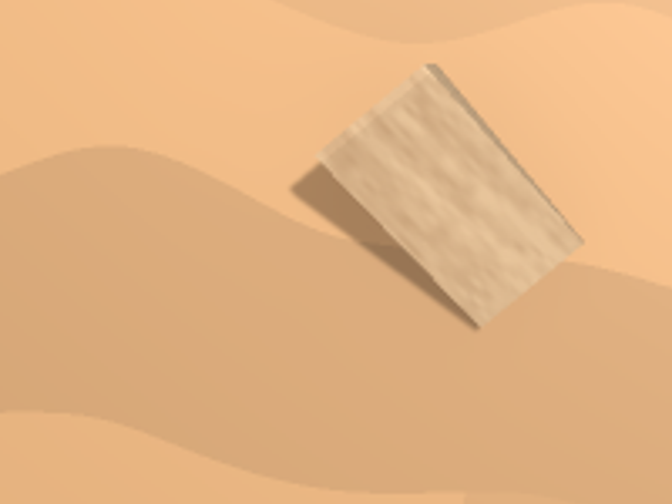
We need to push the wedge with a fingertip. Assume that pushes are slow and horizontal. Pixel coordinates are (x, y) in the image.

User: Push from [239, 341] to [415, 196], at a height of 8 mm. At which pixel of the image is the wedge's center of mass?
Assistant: [437, 176]

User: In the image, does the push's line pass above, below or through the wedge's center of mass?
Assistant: Through it

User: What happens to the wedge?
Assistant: It slides along with almost no turn.
